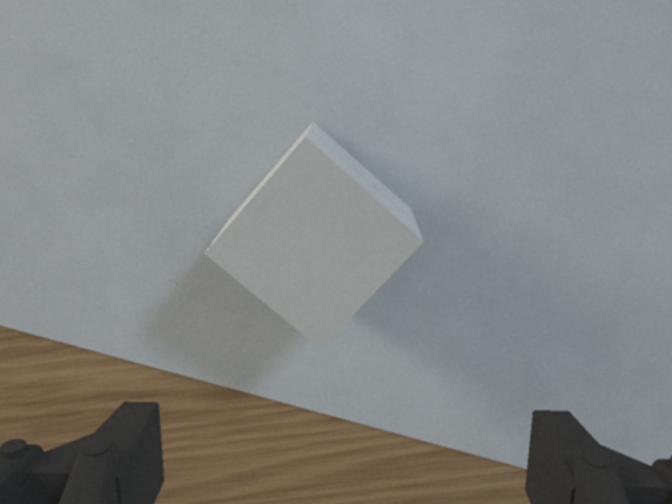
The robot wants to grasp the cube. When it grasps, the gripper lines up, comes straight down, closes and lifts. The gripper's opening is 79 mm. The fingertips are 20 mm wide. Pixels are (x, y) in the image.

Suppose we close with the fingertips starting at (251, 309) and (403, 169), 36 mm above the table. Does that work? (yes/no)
yes
